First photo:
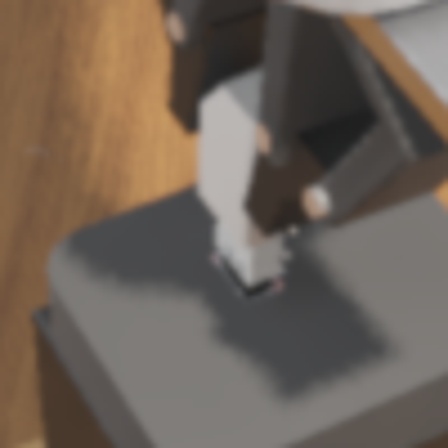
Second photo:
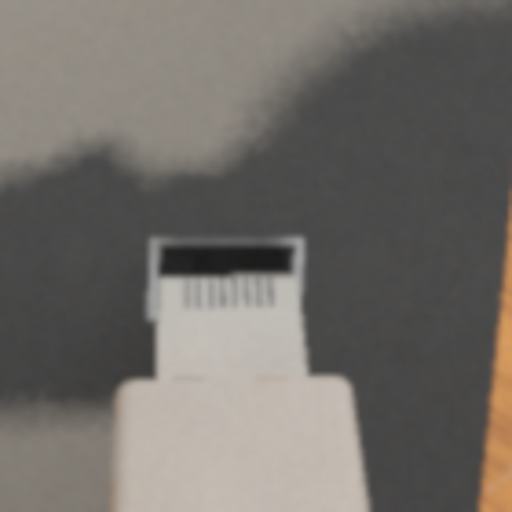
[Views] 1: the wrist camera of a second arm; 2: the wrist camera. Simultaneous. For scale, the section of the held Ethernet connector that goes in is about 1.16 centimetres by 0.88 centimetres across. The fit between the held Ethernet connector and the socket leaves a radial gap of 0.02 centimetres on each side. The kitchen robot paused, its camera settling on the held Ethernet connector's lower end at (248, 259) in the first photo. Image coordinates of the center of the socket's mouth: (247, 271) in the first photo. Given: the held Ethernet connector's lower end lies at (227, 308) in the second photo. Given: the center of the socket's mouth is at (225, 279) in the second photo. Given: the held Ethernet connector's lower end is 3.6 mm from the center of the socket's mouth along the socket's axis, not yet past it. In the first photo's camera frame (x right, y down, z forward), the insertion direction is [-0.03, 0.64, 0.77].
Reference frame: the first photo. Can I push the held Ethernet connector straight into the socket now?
No. Turn the held Ethernet connector 2.2° clockwise, as seen from its rear end. Then guide it straight in.
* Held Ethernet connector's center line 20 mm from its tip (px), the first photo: (253, 189)
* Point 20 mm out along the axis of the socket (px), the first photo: (251, 201)
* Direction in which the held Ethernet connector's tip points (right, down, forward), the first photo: [-0.04, 0.63, 0.78]
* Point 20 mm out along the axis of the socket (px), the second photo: (238, 463)
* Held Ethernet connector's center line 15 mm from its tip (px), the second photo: (233, 448)
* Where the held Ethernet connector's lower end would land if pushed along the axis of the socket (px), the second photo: (225, 278)
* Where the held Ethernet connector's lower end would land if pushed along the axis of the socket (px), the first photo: (247, 271)
